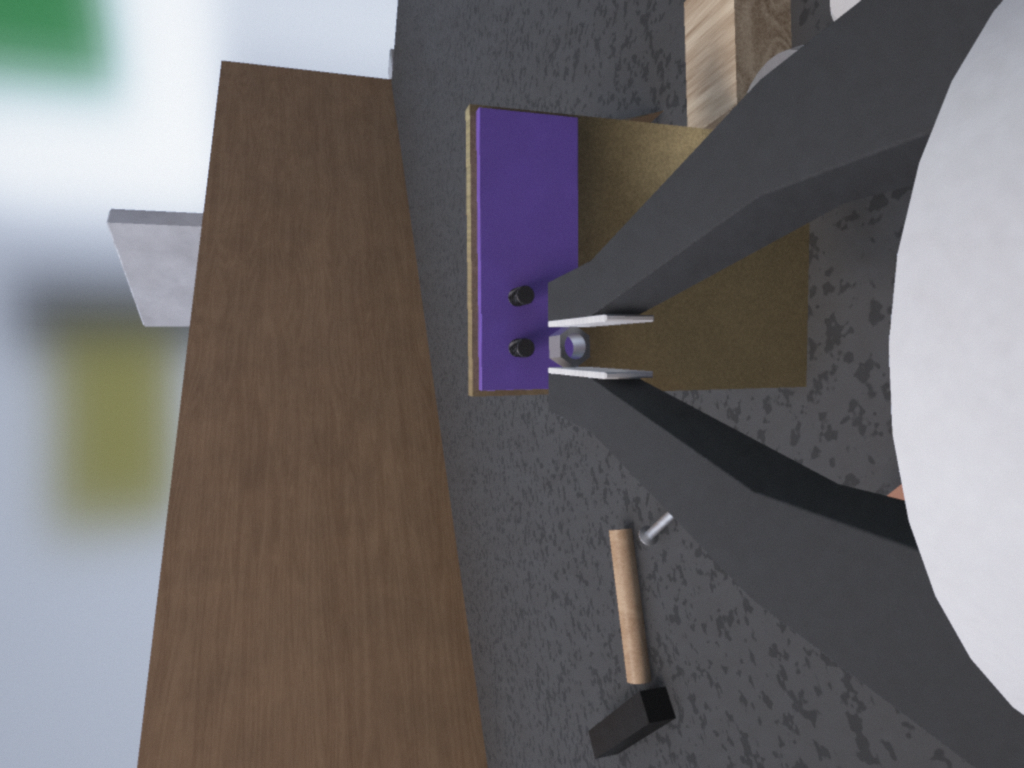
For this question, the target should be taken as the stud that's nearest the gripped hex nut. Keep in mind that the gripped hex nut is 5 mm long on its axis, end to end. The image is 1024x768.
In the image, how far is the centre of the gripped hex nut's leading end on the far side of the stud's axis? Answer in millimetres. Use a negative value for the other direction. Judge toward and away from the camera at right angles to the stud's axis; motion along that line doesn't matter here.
1.2
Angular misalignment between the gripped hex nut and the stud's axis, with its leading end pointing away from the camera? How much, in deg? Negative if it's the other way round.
-16
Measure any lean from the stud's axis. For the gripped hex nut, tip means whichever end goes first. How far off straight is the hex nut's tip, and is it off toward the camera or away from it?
16°, toward the camera
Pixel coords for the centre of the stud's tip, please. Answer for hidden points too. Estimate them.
(525, 347)
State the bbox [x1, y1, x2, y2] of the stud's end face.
[516, 338, 534, 357]
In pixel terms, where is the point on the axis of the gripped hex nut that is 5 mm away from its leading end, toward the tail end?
(575, 346)
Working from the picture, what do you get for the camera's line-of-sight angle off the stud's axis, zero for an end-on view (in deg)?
18 degrees
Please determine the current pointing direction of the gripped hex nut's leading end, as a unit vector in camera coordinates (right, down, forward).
[-0.53, 0.03, 0.85]
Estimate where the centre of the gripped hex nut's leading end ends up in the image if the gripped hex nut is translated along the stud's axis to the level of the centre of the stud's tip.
(529, 347)
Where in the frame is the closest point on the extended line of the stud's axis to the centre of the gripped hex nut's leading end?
(558, 347)
